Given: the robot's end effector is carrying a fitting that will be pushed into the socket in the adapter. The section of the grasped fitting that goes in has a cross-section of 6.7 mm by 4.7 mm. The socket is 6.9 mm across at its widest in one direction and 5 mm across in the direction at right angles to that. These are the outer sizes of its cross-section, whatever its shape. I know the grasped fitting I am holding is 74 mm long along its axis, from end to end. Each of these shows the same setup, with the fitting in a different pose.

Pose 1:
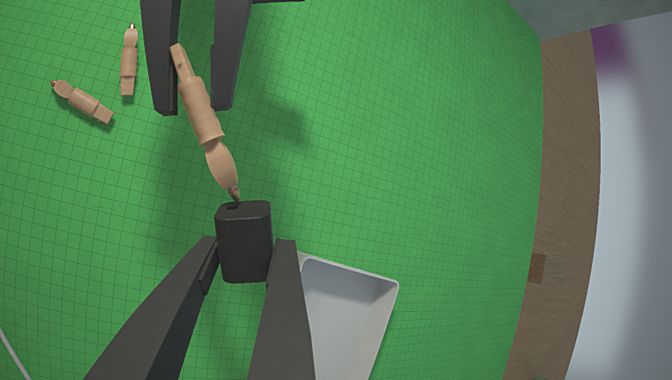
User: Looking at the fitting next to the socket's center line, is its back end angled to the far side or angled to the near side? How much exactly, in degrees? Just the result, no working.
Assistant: far side, 9°
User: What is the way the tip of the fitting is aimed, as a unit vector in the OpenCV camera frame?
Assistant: [0.38, 0.91, 0.18]

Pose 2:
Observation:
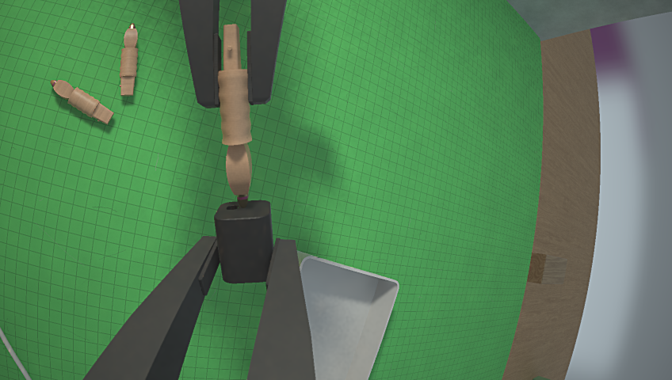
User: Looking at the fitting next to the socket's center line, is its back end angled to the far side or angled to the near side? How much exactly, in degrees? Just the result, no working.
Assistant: near side, 5°
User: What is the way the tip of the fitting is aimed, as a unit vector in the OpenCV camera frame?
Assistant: [0.02, 0.95, 0.32]
